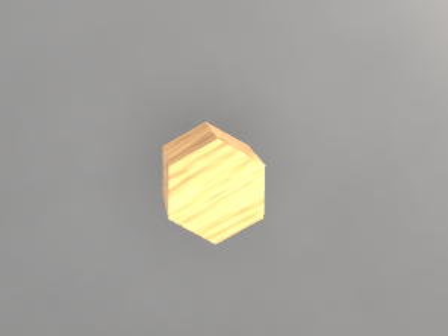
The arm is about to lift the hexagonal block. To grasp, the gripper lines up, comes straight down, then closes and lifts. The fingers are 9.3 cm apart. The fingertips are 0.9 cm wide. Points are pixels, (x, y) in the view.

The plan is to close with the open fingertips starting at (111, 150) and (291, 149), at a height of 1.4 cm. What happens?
It's held firmly, and lifts cleanly.
